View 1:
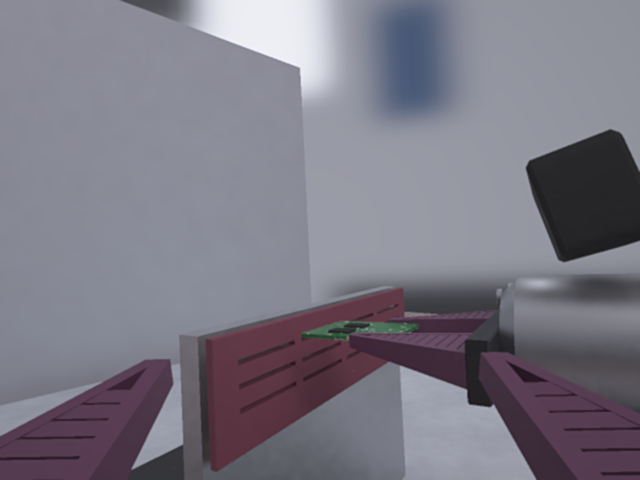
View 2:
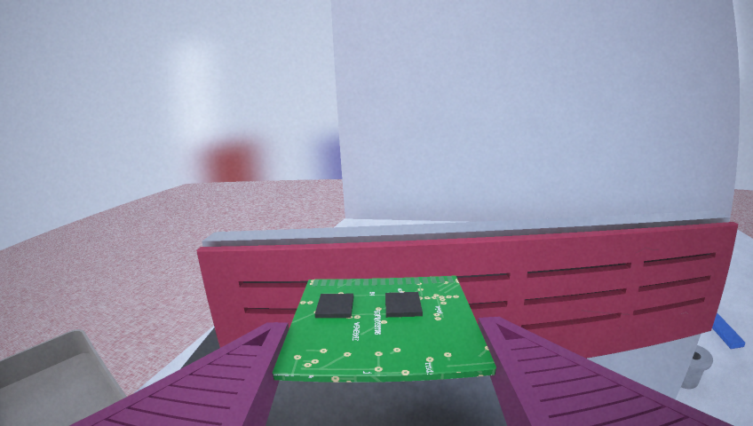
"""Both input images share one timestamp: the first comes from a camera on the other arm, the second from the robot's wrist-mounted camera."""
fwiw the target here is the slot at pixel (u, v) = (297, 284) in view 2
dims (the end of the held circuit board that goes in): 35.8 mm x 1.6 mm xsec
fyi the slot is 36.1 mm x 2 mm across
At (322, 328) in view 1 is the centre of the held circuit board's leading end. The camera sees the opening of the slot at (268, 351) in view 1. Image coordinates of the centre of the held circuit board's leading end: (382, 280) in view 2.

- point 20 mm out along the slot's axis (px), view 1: (311, 356)
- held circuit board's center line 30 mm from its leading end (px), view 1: (388, 332)
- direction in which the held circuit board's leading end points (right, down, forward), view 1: [-0.86, 0.06, 0.50]
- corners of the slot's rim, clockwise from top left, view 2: (238, 281), (361, 279), (361, 286), (239, 287)
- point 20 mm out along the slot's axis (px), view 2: (278, 320)
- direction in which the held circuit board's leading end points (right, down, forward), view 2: [0.02, -0.27, 0.96]
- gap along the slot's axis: 10.6 mm
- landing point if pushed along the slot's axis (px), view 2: (383, 264)
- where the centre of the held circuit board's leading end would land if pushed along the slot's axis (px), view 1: (302, 327)

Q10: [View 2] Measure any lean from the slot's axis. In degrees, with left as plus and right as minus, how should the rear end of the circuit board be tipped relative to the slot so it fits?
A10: +2°

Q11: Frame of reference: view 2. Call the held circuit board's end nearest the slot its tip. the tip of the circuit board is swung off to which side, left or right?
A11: left

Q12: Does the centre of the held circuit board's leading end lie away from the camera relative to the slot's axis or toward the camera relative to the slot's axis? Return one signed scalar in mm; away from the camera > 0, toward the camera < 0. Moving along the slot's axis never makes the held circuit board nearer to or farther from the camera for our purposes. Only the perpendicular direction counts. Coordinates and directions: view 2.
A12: -13.9

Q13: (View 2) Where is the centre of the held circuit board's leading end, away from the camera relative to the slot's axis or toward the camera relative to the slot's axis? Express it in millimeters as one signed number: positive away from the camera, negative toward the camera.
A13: -13.9

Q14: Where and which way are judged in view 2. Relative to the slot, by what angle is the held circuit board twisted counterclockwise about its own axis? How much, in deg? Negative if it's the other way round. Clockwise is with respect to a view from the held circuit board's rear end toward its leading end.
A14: -1

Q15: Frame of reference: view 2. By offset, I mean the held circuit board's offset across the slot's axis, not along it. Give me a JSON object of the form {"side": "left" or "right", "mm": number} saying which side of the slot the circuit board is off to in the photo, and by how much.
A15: {"side": "right", "mm": 20.7}

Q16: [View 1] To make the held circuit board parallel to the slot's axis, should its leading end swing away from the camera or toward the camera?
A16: away

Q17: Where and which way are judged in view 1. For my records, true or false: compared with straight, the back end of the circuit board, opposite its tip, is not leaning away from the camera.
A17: False

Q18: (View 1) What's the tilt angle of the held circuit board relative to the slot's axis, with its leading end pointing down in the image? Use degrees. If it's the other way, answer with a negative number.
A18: +1
